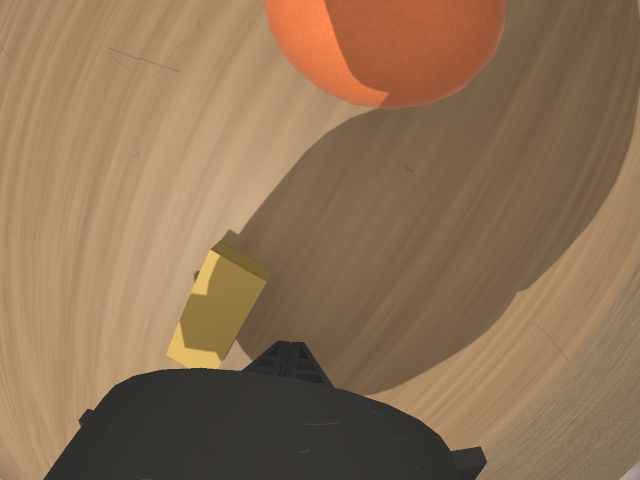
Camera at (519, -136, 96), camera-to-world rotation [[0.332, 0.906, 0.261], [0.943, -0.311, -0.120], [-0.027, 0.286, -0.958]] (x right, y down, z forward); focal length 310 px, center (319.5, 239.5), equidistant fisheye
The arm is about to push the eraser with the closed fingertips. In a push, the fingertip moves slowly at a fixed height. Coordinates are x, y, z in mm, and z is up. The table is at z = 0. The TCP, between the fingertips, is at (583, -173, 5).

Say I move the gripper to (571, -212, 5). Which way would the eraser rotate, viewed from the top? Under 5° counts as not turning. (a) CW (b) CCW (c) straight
a
